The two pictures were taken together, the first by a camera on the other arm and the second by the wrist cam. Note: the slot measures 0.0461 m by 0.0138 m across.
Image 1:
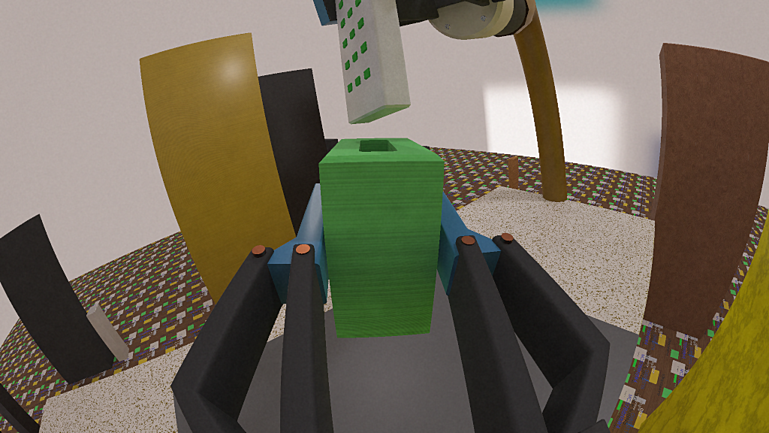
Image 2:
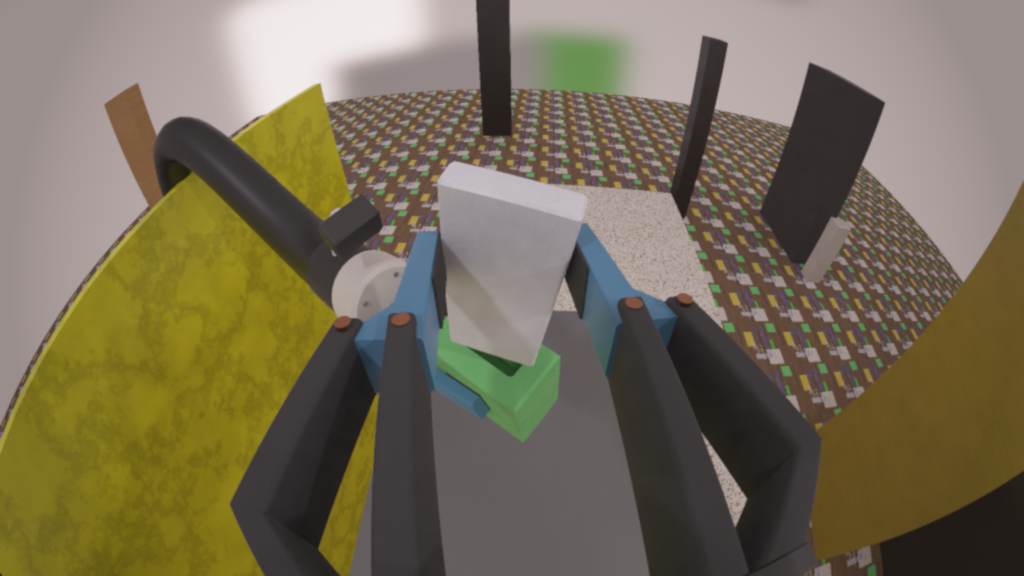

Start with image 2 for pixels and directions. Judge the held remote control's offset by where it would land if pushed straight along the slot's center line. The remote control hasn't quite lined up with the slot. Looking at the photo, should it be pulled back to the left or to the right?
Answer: It should be pulled back to the left.
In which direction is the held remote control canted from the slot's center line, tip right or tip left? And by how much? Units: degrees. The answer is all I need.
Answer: 10° left
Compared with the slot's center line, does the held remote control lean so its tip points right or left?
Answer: Left
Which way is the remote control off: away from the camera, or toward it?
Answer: toward
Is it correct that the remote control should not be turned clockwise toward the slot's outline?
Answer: No
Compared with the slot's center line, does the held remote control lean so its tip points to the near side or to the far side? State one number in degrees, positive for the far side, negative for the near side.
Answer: +3
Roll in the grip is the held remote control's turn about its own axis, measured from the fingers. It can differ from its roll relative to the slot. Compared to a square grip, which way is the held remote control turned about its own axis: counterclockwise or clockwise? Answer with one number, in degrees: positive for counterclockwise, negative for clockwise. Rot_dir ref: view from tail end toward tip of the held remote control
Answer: -22
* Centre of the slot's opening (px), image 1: [375, 144]
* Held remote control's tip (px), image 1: [375, 116]
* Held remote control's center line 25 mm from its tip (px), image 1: [369, 64]
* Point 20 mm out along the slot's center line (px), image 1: [375, 98]
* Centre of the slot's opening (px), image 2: [486, 346]
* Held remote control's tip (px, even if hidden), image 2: [494, 344]
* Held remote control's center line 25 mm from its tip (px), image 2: [497, 320]
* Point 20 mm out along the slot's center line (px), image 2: [480, 328]
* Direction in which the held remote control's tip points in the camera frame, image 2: [-0.09, 0.60, 0.79]
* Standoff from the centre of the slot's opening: 12.0 mm
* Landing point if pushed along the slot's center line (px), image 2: [497, 354]
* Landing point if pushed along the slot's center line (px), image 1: [376, 142]
